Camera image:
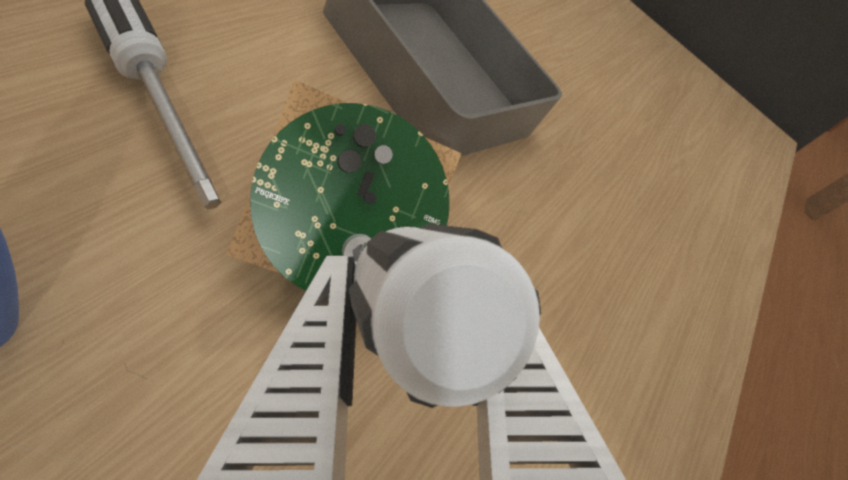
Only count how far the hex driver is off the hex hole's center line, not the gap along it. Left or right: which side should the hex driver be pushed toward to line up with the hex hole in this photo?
left

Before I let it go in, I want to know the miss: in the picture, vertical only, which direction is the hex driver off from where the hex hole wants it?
Up

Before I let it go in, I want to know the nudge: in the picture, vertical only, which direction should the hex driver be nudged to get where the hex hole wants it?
Down

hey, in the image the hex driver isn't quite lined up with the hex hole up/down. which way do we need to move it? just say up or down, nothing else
down

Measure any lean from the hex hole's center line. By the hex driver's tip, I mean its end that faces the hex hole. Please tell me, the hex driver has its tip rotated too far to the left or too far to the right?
Too far to the right.

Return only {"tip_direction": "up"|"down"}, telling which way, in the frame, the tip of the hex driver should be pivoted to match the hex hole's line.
{"tip_direction": "up"}

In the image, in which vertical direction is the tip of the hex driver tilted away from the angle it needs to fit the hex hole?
Down

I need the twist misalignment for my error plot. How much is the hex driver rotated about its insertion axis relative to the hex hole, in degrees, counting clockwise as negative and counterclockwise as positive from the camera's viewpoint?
22°
